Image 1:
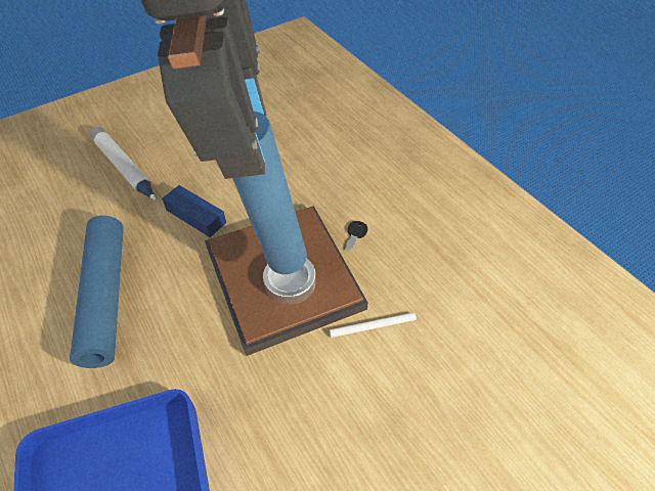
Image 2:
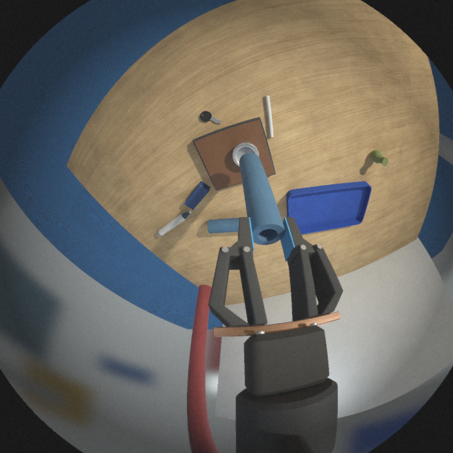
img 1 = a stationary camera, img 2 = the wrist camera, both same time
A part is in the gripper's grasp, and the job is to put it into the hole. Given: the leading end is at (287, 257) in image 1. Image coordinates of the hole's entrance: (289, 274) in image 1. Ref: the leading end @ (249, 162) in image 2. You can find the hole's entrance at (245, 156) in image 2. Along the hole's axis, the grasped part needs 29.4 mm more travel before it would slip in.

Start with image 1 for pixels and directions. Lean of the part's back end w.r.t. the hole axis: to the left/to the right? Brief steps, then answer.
Leading end at (287, 257)
50 mm back along its center line: (273, 219)
If it were straight, that would be at (282, 214)
The difference has a component of 8.7 px to the left
At about 1.45 px/mm, that's 8.7 / 1.45 = 6.0 mm
Its back end leans asin(6.0 / 50) = 7° that way, so its leading end points to the right
=> left
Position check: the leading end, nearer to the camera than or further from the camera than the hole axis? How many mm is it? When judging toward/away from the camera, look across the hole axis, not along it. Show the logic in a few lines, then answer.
Image 1: leading end at (287, 257), hole at (289, 274)
Image 2: leading end at (249, 162), hole at (245, 156)
Let g be the gap along the axis, d the offset away from image 1's camera, and s the offset to the right in image 1
s ≈ -0.3 mm
In image 1 it looks 13.1 mm out along the axis: 0.57 g + 0.82 d = 13.1
In image 2 it looks 4.6 mm across the axis (right is positive): -1.0 d + 0.08 s = 4.6
Solving: g = 29.6 mm, d = -4.6 mm
=> nearer, 4.6 mm
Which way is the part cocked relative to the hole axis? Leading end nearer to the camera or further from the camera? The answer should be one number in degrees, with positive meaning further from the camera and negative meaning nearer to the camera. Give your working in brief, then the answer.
Leading end at (287, 257)
50 mm back along its center line: (273, 219)
If it were straight, that would be at (282, 214)
The difference has a component of 3.4 px nearer to the camera
At about 1.08 px/mm, that's 3.4 / 1.08 = 3.1 mm
Its back end leans asin(3.1 / 50) = 4° that way, so its leading end points further from the camera
=> 4
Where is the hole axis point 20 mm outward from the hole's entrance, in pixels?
(287, 259)
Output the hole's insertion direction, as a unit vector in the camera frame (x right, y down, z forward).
[0.00, 0.61, 0.79]
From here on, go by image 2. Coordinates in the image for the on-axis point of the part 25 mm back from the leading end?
(252, 170)
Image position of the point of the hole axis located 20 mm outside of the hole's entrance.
(246, 160)
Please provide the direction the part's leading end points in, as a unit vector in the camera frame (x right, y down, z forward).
[-0.01, -0.76, 0.65]
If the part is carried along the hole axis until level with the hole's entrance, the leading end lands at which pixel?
(248, 156)
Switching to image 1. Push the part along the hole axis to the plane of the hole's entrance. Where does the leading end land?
(289, 278)
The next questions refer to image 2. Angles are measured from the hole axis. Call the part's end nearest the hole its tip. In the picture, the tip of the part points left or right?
left
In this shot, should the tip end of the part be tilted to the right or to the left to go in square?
It should be tilted to the right.
